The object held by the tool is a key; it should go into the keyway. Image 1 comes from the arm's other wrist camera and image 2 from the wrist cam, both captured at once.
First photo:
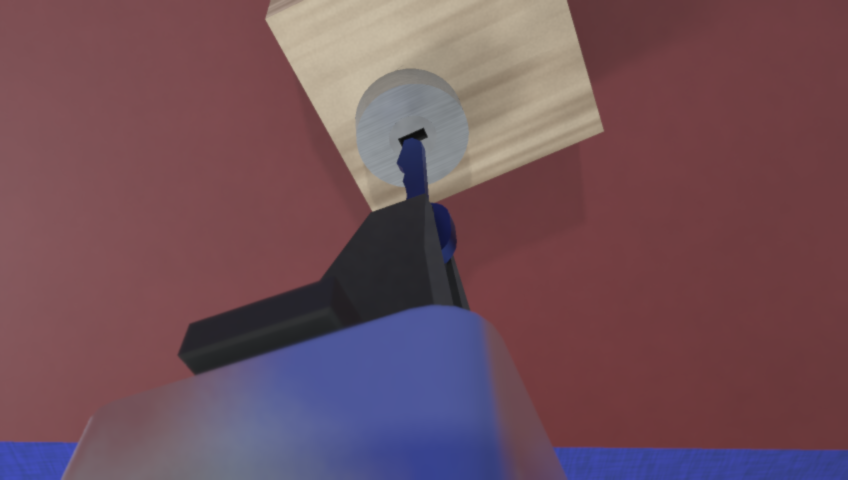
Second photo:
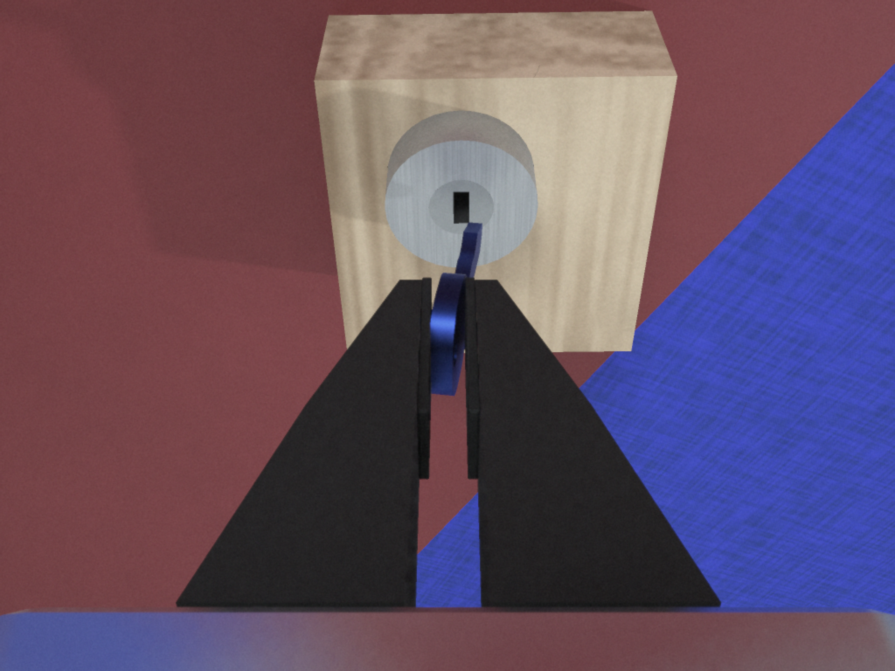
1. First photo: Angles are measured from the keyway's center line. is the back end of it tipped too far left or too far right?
left
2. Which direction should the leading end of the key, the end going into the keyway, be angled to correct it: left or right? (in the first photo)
left
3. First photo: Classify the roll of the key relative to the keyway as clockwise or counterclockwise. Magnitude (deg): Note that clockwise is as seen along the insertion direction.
clockwise, 0.8 degrees
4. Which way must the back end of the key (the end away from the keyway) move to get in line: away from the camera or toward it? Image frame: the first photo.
Toward it
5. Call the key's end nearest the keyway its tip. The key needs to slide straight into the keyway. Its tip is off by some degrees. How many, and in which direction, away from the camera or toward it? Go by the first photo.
9.6 degrees, toward the camera.
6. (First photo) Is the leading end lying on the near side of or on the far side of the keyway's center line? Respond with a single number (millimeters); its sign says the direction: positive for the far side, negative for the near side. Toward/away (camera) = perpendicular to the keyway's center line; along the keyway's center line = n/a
-2.5
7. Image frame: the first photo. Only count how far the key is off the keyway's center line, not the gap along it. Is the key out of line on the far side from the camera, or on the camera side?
On the camera side, 2.5 mm.
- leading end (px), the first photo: [409, 143]
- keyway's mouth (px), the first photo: [413, 138]
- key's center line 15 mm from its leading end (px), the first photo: [411, 179]
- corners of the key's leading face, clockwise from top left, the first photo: [404, 140], [411, 137], [415, 145], [408, 148]
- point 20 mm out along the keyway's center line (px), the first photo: [420, 172]
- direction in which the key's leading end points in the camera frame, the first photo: [-0.03, -0.71, 0.71]
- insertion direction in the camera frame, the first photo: [-0.10, -0.57, 0.82]
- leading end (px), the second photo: [475, 227]
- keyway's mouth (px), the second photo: [461, 207]
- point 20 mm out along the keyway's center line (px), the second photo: [462, 268]
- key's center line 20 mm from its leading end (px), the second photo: [462, 280]
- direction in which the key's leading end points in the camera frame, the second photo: [0.14, -0.58, 0.80]
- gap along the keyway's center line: 7.7 mm
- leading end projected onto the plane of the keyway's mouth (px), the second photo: [474, 205]
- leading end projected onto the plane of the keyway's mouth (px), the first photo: [407, 130]
